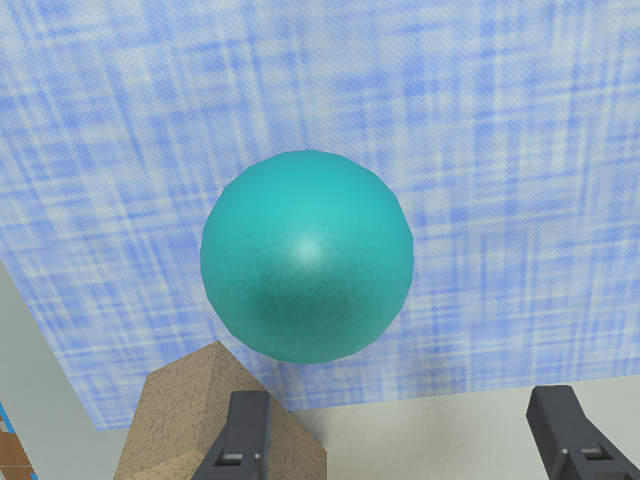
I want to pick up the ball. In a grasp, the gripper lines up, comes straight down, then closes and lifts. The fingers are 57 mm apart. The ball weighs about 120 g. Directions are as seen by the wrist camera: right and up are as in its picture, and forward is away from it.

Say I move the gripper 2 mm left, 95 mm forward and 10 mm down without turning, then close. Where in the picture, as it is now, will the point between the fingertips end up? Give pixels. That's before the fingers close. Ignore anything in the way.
(361, 359)

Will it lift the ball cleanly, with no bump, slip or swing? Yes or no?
No

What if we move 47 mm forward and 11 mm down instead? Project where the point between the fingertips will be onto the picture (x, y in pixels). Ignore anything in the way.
(378, 394)

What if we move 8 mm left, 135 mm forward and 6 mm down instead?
(341, 332)
